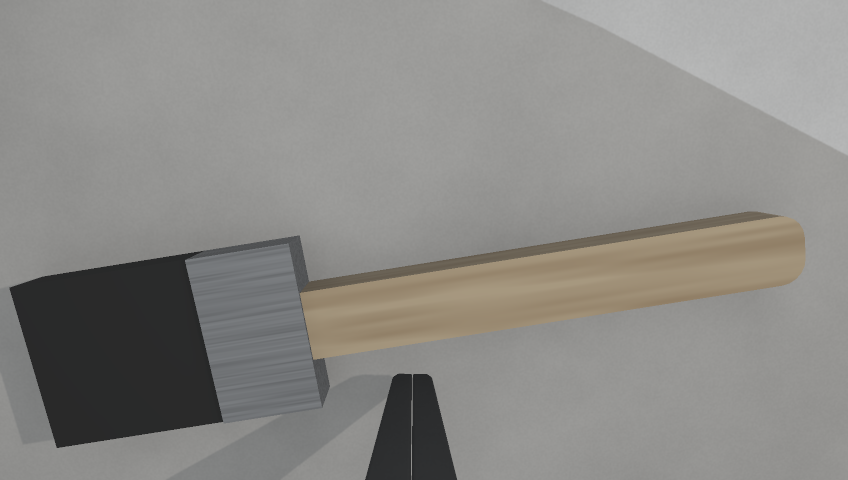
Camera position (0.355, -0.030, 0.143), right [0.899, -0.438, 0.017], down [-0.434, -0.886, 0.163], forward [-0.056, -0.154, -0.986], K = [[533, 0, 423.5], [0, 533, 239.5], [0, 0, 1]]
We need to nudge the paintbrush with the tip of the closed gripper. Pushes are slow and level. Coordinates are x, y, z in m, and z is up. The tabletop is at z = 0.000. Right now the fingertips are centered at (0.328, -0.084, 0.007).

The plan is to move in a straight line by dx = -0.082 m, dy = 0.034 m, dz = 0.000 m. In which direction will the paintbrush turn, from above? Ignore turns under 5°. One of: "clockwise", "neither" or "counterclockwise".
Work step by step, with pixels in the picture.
The push goes from (412, 379) to (83, 402).
In the picture, it goes mostly left.
The center of mass is at (340, 315).
The push's line passes below the center of mass.
Pushing left, below the center of mass, turns it clockwise.
Answer: clockwise
